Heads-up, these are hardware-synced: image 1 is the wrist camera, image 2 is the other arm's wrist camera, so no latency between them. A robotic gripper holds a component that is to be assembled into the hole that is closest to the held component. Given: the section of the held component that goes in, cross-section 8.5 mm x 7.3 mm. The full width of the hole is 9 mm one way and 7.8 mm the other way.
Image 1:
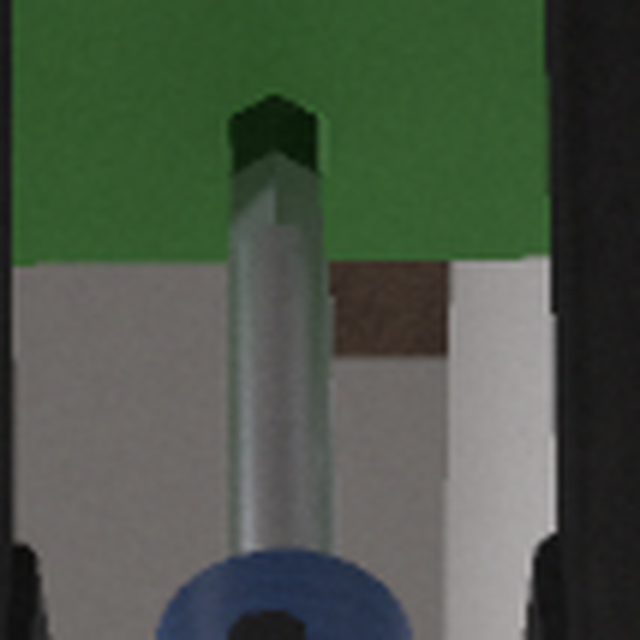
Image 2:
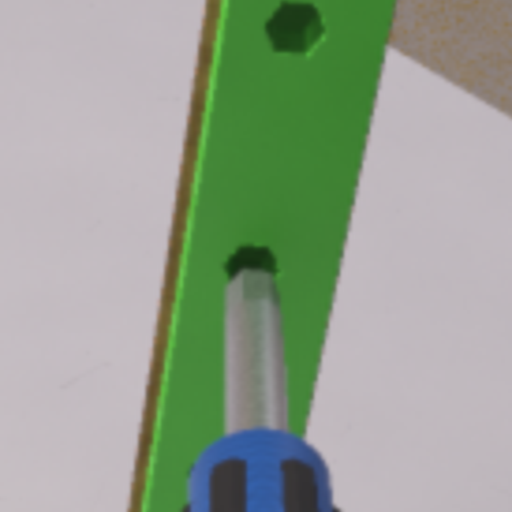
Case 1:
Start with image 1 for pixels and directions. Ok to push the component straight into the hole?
Yes. It's lined up and straight, so guide it straight in.

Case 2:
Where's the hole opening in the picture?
(274, 147)

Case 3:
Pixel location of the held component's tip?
(275, 197)

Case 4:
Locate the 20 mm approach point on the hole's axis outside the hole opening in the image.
(276, 300)

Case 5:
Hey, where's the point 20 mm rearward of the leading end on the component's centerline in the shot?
(278, 355)

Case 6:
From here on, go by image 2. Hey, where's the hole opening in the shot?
(252, 268)

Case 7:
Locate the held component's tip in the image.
(252, 290)

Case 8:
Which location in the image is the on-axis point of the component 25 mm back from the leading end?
(255, 375)

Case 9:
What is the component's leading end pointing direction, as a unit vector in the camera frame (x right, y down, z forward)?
[0.06, -0.56, 0.83]

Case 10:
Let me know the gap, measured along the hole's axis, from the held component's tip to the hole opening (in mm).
6.8

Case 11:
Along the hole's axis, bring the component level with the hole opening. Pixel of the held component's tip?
(252, 268)

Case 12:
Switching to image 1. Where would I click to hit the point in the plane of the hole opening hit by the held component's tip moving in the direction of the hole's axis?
(275, 147)
